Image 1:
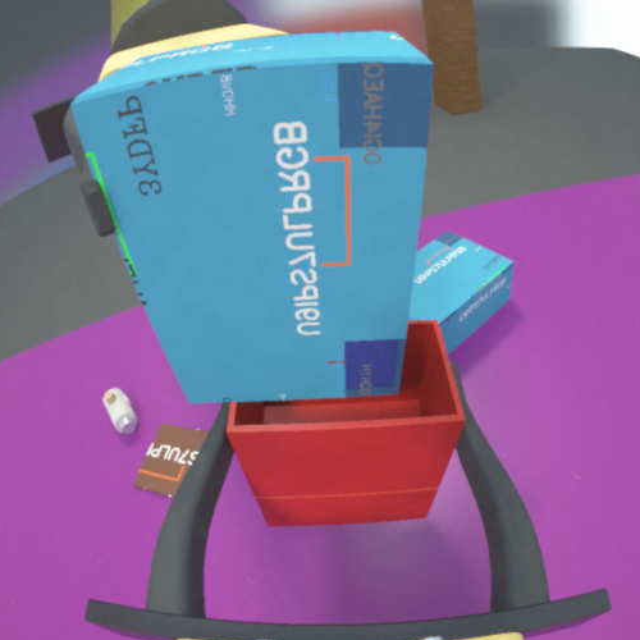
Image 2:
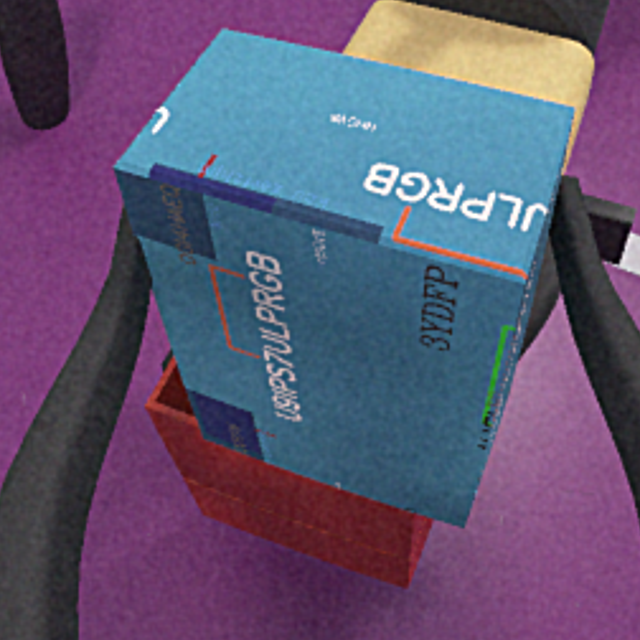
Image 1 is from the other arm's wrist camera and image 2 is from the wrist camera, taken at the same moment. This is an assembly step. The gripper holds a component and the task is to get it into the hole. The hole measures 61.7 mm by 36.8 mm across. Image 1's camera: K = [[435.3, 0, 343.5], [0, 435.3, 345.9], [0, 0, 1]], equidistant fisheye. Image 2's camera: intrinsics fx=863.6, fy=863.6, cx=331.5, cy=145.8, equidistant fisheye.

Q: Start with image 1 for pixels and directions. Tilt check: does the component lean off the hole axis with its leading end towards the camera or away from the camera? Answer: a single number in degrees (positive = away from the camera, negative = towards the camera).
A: 2
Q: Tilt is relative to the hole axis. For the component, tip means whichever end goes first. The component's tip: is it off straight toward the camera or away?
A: Away, by 2°.
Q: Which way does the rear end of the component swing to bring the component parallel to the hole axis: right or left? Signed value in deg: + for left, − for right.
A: -1
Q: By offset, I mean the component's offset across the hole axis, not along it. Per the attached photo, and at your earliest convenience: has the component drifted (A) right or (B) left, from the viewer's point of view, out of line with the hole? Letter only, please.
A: B
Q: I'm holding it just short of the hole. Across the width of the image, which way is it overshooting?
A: To the left.
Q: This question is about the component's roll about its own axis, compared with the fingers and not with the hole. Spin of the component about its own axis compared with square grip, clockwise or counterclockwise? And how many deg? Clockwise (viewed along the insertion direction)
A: 22 degrees clockwise
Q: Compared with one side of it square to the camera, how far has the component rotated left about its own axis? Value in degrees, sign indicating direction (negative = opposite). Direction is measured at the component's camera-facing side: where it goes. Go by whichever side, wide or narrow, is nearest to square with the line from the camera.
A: 8
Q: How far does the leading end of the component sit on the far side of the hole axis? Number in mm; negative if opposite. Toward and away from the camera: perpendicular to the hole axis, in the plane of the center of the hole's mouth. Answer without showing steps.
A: 7
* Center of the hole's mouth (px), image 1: [342, 369]
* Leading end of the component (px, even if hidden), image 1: [292, 354]
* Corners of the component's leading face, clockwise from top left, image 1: [209, 321], [381, 312], [394, 393], [193, 402]
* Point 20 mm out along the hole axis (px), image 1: [342, 320]
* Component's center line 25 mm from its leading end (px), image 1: [283, 292]
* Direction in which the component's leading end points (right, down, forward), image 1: [0.02, 0.66, 0.75]
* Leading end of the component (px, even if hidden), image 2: [358, 420]
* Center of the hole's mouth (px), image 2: [307, 379]
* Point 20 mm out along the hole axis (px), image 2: [300, 334]
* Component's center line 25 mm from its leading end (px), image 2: [357, 361]
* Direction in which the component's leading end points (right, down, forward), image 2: [0.04, 0.72, 0.70]
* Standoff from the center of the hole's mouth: 1 mm
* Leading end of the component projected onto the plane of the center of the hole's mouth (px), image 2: [358, 421]
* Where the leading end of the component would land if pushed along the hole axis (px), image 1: [293, 356]
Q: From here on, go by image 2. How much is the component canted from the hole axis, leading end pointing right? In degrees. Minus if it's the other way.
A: -1
